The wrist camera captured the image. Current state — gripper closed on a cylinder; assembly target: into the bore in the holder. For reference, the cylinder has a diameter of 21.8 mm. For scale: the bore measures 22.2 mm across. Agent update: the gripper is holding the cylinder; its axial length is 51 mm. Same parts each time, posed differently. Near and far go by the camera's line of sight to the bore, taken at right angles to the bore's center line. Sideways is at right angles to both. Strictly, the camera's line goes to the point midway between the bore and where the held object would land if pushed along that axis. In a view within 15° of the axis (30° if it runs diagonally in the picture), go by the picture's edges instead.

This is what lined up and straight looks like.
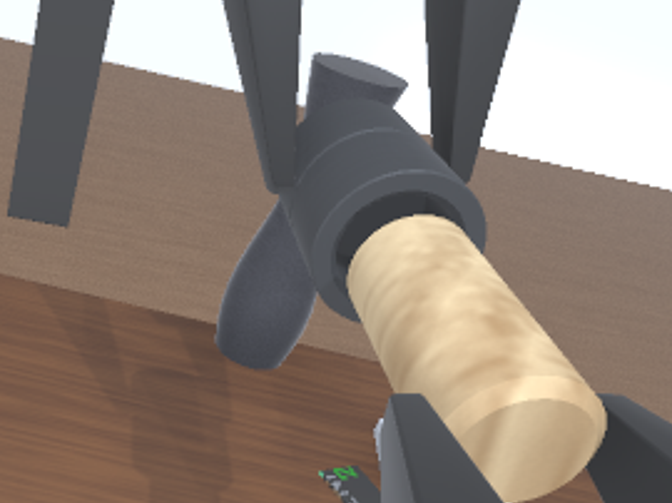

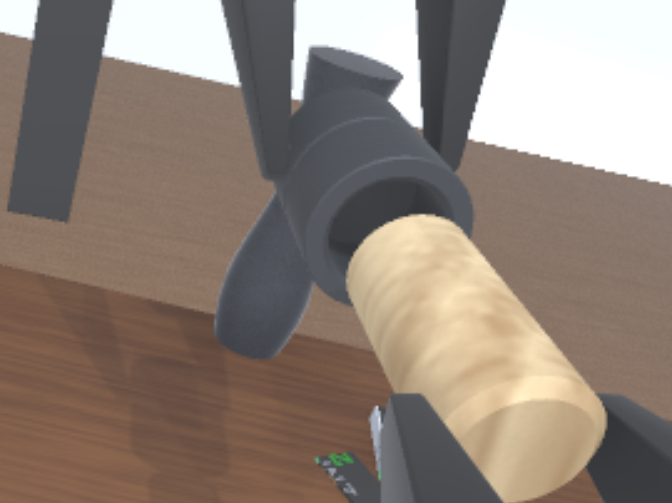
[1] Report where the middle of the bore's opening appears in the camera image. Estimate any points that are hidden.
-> (387, 238)

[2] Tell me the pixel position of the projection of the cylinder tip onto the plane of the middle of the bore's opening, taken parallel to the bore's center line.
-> (387, 238)

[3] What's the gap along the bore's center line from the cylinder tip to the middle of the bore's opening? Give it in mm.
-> 11.5 mm

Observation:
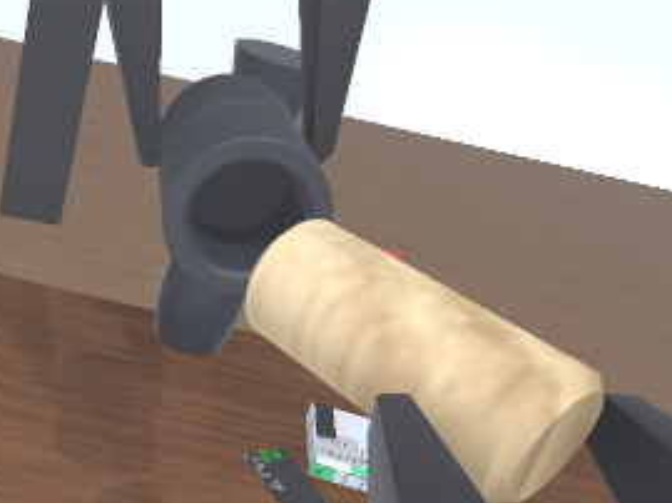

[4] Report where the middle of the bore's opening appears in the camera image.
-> (247, 221)

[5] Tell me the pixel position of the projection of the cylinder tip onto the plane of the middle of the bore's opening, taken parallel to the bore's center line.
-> (271, 229)

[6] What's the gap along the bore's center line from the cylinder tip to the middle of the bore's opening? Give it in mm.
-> 17.5 mm

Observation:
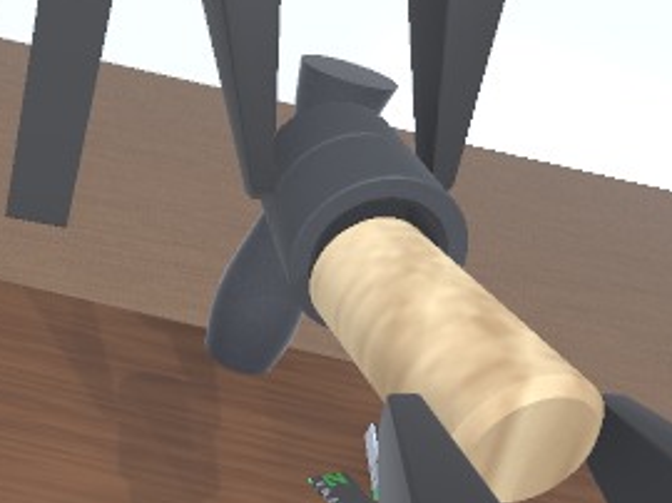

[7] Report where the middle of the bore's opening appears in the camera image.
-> (377, 261)

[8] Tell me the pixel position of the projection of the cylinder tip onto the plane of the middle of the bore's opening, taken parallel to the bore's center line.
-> (361, 265)

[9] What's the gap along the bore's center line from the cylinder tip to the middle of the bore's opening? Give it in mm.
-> 1.7 mm
